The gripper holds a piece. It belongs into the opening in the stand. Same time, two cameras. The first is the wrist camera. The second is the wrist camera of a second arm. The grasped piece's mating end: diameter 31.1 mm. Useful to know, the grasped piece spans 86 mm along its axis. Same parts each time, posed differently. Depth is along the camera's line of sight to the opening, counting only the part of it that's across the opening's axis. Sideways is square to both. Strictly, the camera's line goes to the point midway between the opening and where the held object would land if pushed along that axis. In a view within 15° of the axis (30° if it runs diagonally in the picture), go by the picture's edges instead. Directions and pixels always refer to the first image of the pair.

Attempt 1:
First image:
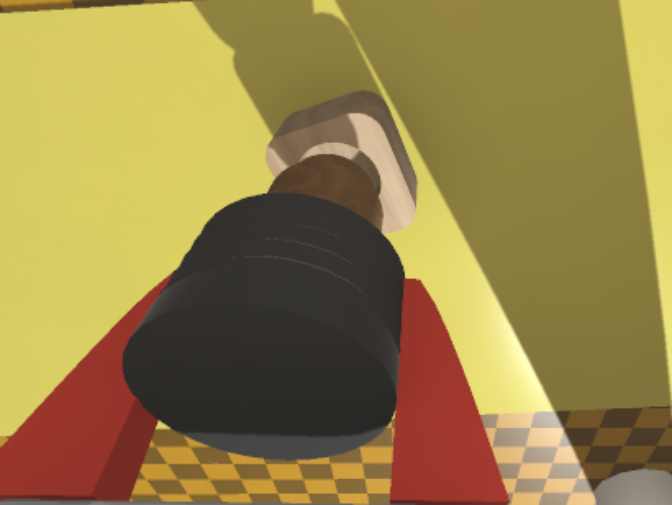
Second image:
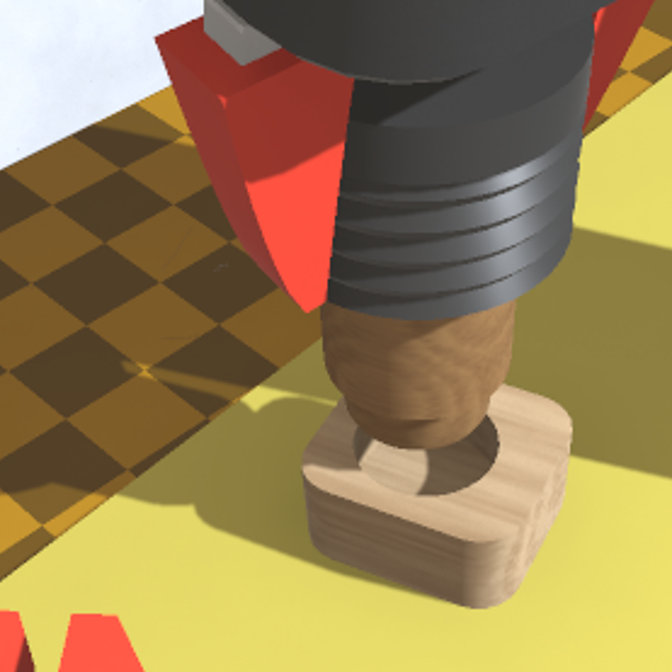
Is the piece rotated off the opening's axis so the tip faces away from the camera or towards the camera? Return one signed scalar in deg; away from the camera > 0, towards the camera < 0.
-1
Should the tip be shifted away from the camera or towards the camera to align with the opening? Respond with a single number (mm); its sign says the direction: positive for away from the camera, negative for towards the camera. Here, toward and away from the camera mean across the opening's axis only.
+2
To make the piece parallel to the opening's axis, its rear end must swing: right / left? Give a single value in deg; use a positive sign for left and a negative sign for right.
0
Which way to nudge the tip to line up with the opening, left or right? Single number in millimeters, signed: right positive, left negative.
+1

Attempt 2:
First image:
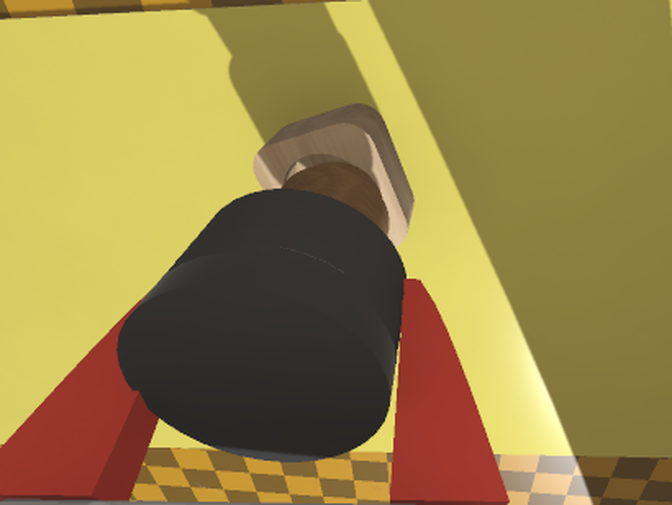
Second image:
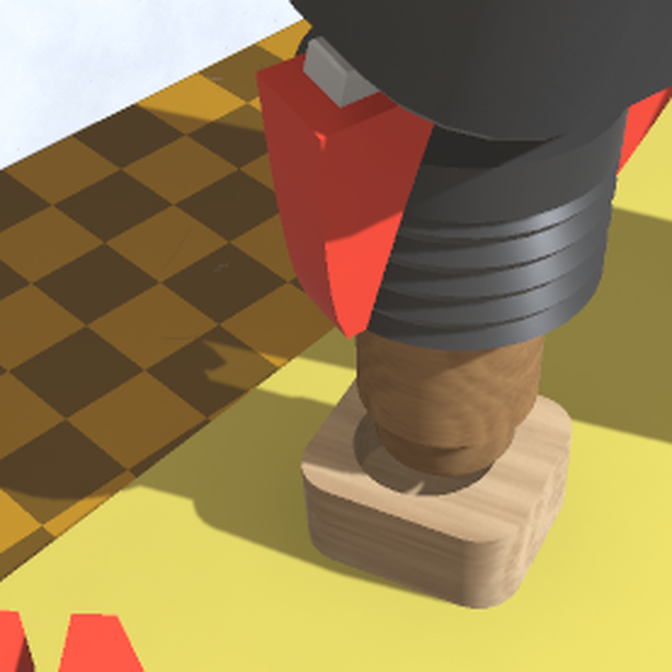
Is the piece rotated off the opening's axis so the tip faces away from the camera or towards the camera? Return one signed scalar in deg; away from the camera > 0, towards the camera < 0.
0
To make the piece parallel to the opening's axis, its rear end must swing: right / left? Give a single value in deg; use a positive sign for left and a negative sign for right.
+2
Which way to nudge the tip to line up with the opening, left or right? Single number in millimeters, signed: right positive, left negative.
-5

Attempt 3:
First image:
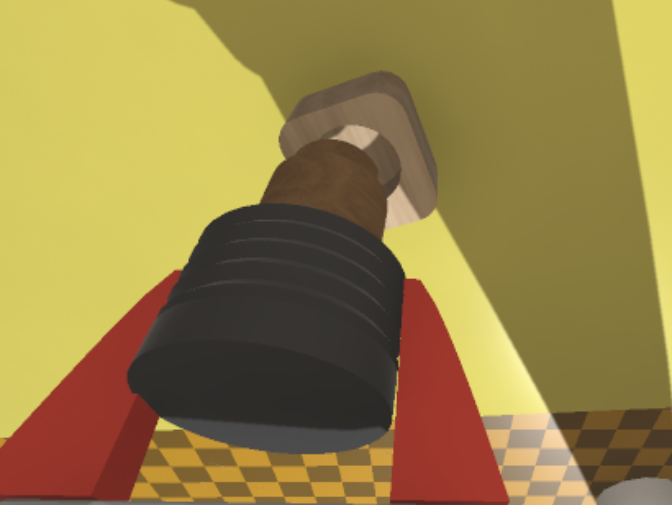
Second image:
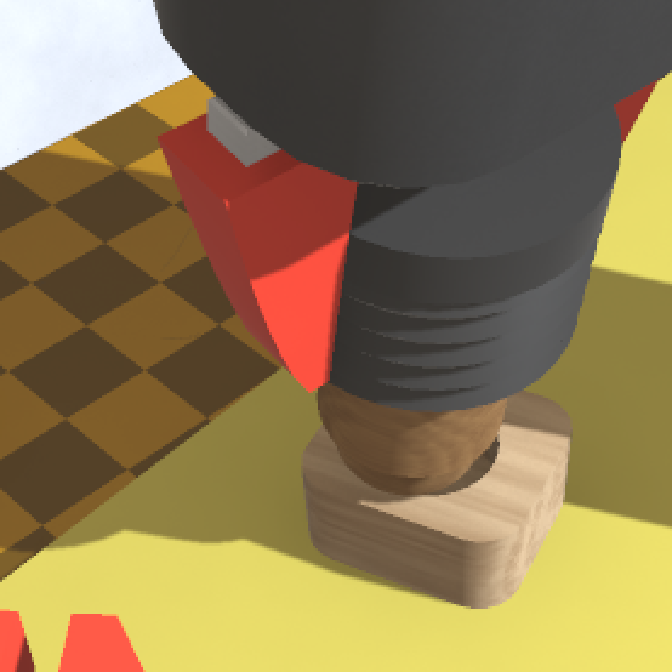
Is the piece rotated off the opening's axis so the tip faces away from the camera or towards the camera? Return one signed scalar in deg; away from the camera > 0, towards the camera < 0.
-10
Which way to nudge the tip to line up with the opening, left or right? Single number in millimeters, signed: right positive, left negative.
+6

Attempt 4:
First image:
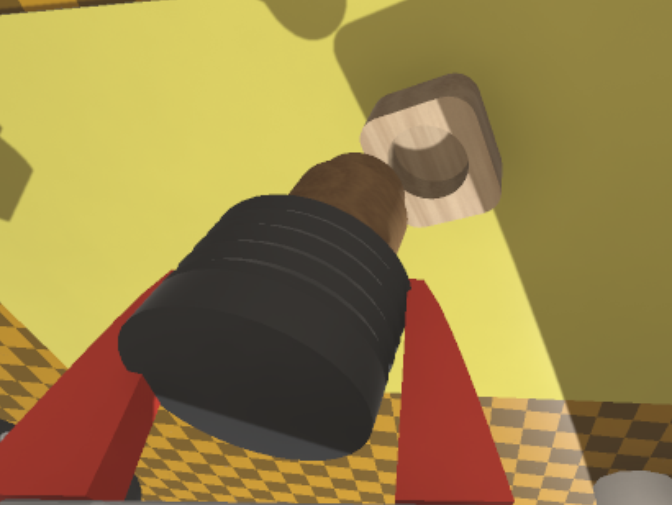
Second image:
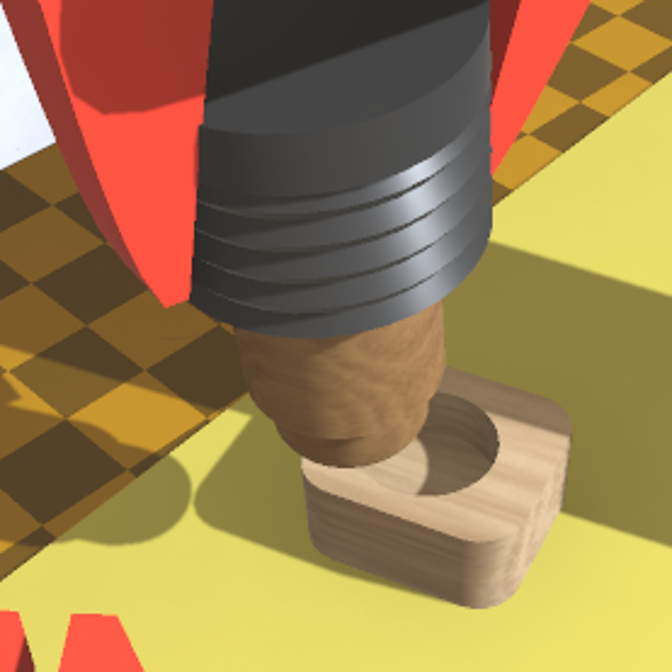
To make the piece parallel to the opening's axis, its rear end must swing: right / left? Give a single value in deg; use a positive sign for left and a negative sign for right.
-4
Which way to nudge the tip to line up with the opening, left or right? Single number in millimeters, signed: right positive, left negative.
+19
